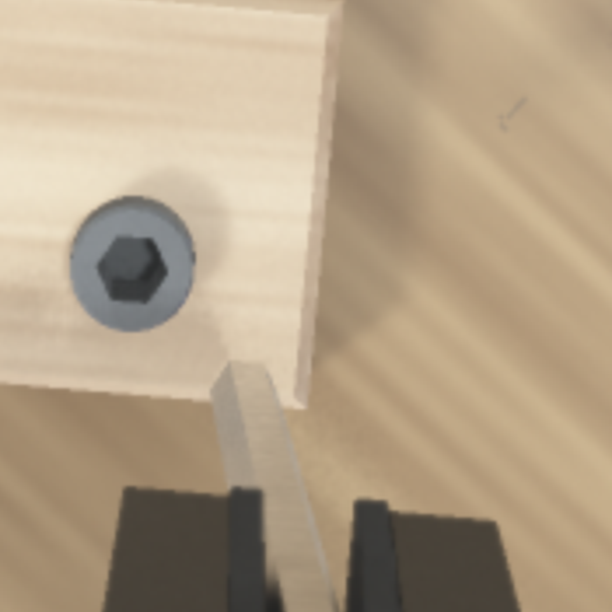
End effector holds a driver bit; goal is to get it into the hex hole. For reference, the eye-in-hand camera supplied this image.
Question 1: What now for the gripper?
Tilt the driver bit's tail end 5° to the far side, pivoting on its tip. Shift the driver bit 9.2 mm left and 6.5 mm to the near side. Then push it straight in.
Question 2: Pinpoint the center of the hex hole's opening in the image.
(132, 269)
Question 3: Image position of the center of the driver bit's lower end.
(243, 391)
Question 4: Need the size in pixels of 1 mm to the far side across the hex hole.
11.9
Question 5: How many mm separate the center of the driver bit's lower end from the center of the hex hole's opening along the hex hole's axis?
11.8 mm
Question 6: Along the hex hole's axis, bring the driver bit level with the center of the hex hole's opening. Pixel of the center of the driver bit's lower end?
(240, 345)
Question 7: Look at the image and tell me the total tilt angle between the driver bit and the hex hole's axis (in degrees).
5°
